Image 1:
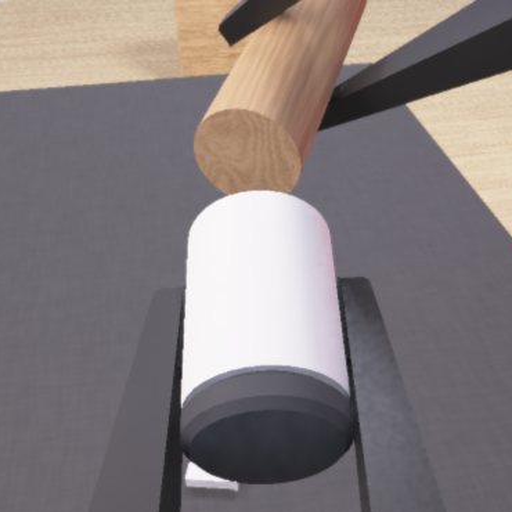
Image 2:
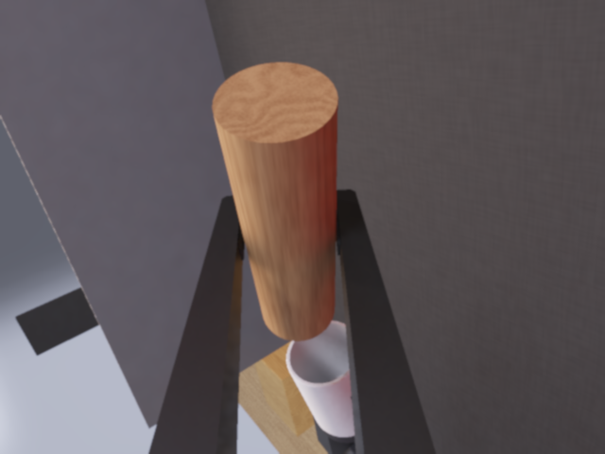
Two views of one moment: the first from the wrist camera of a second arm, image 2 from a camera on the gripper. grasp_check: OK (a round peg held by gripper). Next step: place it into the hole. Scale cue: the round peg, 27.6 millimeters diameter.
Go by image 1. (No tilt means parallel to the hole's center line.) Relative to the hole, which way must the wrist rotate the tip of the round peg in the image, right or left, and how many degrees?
Right, 17 degrees

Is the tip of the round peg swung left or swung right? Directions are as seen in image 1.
It's swung left.

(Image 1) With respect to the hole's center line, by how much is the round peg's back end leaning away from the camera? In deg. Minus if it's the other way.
3

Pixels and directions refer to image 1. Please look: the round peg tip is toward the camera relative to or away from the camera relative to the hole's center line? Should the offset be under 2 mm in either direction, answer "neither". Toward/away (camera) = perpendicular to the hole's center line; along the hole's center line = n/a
neither

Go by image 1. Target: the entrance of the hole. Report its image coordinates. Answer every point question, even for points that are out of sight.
[260, 243]

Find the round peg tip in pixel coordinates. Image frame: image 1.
[246, 158]

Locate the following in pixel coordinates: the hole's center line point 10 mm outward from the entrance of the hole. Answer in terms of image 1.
[258, 212]

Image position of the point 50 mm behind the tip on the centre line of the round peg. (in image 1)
[294, 59]

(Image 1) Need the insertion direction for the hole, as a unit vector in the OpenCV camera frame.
[0.07, 0.79, -0.61]

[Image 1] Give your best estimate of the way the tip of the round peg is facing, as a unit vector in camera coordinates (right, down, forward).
[-0.23, 0.73, -0.64]

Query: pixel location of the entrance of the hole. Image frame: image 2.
[322, 351]

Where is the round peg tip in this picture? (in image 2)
[298, 307]

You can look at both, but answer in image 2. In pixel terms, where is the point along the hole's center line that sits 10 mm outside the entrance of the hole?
[316, 337]

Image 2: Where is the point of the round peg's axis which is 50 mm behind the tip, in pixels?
[289, 227]

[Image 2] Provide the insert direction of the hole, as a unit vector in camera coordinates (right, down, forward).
[0.27, 0.73, 0.63]

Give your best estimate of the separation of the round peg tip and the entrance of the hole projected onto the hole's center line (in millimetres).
28.7 mm

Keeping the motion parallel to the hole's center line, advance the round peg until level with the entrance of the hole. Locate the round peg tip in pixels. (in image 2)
[317, 349]

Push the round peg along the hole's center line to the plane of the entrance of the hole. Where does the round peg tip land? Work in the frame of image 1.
[249, 241]
